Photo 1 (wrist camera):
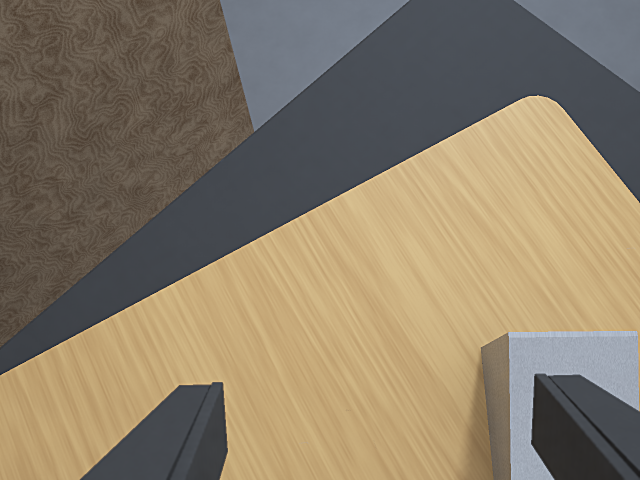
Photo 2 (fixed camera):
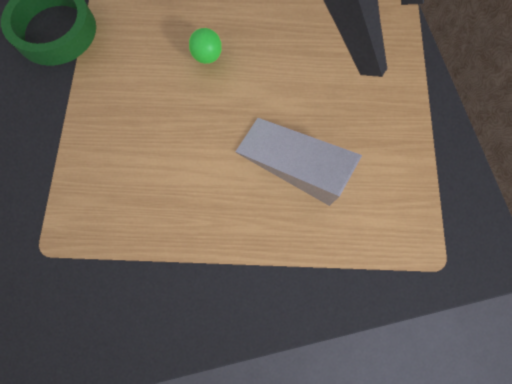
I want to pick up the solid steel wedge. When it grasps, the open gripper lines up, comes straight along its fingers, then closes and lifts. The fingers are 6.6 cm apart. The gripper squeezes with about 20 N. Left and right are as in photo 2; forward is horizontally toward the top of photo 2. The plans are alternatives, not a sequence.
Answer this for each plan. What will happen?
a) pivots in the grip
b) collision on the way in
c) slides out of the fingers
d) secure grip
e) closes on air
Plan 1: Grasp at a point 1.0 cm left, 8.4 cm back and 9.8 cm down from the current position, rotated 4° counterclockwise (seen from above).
a
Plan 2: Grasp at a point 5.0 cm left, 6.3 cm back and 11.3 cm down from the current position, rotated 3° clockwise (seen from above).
d
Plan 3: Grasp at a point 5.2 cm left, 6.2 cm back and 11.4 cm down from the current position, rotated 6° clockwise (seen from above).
d
